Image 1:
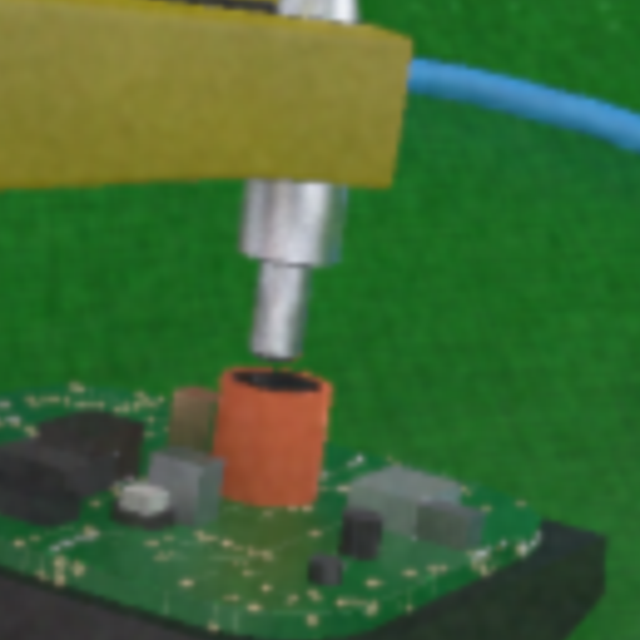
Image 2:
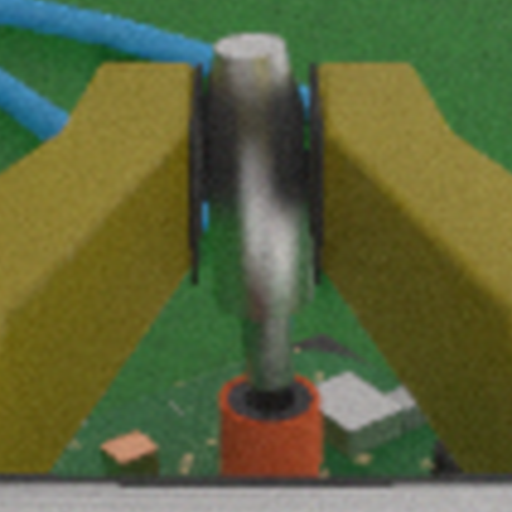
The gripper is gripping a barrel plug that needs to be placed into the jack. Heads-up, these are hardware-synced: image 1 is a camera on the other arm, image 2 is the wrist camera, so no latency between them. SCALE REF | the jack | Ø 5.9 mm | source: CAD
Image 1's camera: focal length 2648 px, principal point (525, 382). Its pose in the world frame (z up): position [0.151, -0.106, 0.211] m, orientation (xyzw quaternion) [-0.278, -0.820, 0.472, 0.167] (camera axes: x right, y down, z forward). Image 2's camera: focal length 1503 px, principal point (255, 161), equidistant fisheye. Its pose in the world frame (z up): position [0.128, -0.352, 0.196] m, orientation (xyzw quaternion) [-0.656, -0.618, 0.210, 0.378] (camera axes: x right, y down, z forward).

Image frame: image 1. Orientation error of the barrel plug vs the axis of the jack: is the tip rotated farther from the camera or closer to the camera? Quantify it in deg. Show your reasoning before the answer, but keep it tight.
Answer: If it were straight, the barrel plug would be seen about 77° from end-on
It's seen about 80° from end-on
Its back end leans 80 - 77 = 3° farther from the camera, so its tip points closer to the camera
Answer: Closer, 3°
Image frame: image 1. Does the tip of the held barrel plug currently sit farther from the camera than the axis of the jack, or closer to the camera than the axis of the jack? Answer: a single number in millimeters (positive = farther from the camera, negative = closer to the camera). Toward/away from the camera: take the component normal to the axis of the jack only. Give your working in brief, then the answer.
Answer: Image 1: tip at (274, 358), jack at (277, 381)
Image 2: tip at (269, 383), jack at (270, 398)
Let g be the gap along the axis, d the offset away from image 1's camera, and s the offset to the right in image 1
s ≈ -0.6 mm
In image 1 it looks 2.3 mm out along the axis: 0.97 g + 0.23 d = 2.3
In image 2 it looks -0.1 mm across the axis (right is positive): -0.91 d + 0.42 s = -0.1
Solving: g = 2.4 mm, d = -0.2 mm
Answer: -0.2
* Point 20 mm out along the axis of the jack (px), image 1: (303, 194)
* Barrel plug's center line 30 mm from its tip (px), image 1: (310, 72)
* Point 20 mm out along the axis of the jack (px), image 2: (270, 238)
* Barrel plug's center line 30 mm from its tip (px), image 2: (254, 130)
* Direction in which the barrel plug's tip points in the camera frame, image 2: [0.06, 0.92, 0.40]
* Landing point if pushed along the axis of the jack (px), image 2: (269, 401)
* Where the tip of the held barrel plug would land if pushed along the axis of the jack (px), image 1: (271, 380)
